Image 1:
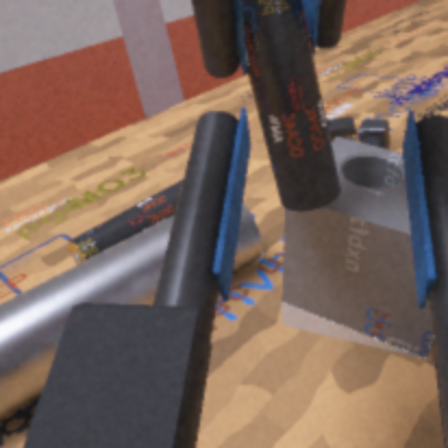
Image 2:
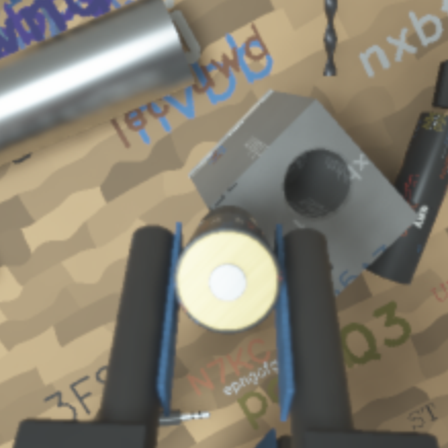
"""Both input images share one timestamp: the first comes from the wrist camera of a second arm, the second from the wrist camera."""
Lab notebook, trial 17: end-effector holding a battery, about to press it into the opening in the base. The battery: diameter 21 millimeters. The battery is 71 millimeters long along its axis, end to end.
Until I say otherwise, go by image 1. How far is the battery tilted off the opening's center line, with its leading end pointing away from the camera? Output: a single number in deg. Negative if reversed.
-6
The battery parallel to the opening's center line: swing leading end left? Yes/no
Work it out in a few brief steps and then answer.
Leading end at x=310, y=195
50 mm back along its center line: x=277, y=52
If it were straight, that would be at x=319, y=54
The difference has a component of 43.4 px left
At about 3.33 px/mm, that's 43.4 / 3.33 = 13.0 mm
Its tail end leans asin(13.0 / 50) = 15° that way, so its leading end points right
Answer: yes
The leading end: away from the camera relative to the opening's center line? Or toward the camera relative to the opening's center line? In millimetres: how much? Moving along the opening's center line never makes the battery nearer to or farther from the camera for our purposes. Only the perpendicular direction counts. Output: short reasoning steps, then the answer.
Image 1: leading end at x=310, y=195, opening at x=372, y=169
Image 2: leading end at x=228, y=237, opening at x=318, y=184
Let g be the gap along the axis, d the offset away from image 1's camera, and s the offset to the right in image 1
s ≈ -20.9 mm
In image 1 it looks -11.3 mm out along the axis: 0.85 g + 0.52 d + 0.03 s = -11.3
In image 2 it looks 29.5 mm across the axis (down is positive): -1.0 d - 0.09 s = 29.5
Solving: g = 4.3 mm, d = -27.6 mm
Answer: 27.6 mm toward
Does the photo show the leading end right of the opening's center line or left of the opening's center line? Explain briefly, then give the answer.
Leading end at x=310, y=195, opening at x=372, y=169
Gap along the axis ≈ 4.5 mm
Pushed straight in, it lands at x=310, y=206
Its miss has a component of 58.0 px left
Scale that way ≈ 2.77 px/mm
Offset = 58.0 / 2.77 = 20.9 mm
Answer: left
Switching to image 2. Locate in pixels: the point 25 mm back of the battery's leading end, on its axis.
x=228, y=248
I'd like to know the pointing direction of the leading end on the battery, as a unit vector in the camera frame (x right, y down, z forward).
[0.04, -0.11, 0.99]
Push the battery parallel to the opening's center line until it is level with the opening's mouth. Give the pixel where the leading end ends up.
x=225, y=233
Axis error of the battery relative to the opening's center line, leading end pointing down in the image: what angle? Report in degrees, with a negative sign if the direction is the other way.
+12
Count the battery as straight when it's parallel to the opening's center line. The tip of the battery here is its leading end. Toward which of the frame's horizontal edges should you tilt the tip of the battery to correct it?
Toward the top edge
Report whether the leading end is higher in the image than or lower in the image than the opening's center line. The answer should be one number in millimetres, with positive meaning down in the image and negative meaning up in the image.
+15.4
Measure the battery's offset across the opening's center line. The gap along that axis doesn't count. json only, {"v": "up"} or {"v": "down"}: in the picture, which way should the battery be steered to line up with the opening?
{"v": "up"}
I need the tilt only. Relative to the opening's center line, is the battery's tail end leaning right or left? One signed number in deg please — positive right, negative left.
-11
